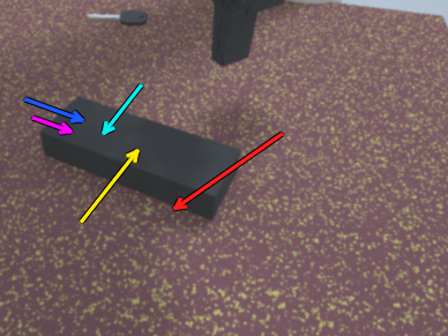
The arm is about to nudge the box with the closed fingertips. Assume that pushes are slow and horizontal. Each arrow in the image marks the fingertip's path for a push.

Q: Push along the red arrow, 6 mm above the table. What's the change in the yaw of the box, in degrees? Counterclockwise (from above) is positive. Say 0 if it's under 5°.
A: -40

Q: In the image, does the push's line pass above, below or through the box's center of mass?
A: Below it

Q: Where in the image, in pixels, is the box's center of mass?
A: (138, 152)

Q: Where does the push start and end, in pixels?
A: From (281, 134) to (175, 208)
